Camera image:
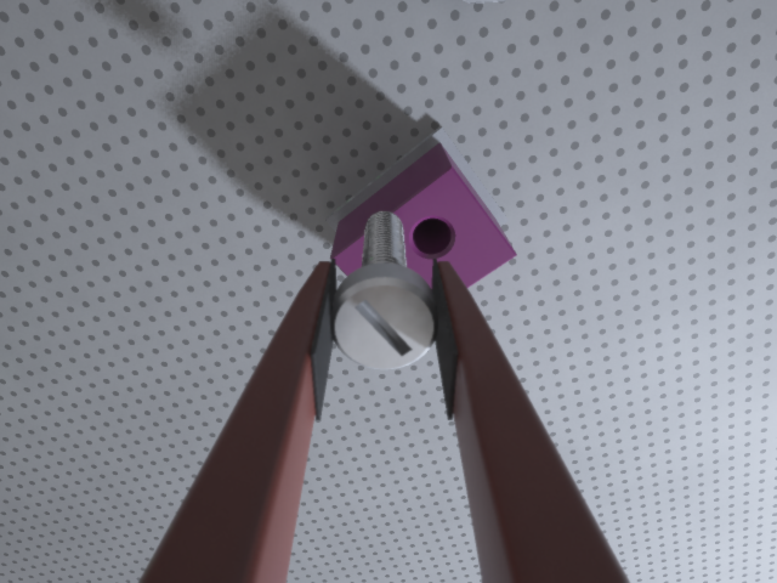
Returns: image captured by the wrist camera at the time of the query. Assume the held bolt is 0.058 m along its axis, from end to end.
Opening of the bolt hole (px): (432, 238)
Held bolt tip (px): (384, 228)
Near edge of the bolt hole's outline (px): (430, 219)
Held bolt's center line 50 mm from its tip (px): (384, 309)
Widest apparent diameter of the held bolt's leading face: 37 px
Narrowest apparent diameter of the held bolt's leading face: 34 px
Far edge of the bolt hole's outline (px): (433, 255)
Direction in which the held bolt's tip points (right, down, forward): [0.00, -0.47, 0.88]
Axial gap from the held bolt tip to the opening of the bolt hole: 7.9 mm
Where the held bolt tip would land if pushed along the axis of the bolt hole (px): (384, 219)
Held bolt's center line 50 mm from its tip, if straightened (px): (384, 309)
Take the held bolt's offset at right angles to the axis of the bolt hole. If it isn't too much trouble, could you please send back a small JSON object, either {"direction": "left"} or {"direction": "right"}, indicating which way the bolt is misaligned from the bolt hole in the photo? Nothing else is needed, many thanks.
{"direction": "left"}
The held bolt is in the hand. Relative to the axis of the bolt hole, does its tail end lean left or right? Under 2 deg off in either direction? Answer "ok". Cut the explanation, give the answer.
ok
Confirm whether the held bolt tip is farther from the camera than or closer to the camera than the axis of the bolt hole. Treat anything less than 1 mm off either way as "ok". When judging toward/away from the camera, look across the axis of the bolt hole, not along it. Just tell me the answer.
Closer
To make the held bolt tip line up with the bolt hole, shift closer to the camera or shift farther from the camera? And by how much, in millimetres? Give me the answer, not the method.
Farther, 8.6 mm
